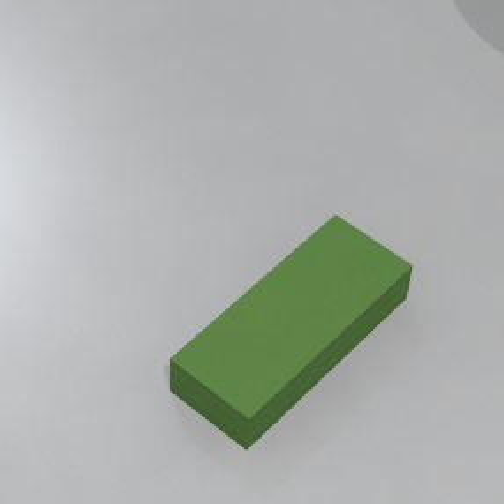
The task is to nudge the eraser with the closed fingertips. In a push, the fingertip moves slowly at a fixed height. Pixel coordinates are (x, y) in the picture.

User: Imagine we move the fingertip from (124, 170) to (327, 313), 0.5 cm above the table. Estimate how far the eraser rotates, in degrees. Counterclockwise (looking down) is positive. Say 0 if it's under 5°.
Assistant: -37
